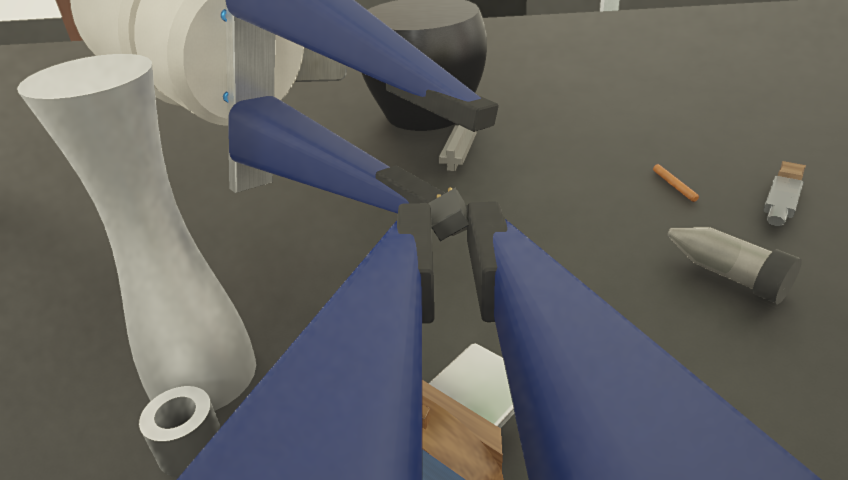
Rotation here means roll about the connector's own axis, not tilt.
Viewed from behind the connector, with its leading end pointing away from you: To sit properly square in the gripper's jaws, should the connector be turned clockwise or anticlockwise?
clockwise
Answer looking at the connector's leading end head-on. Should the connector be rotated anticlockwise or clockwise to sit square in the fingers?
anticlockwise
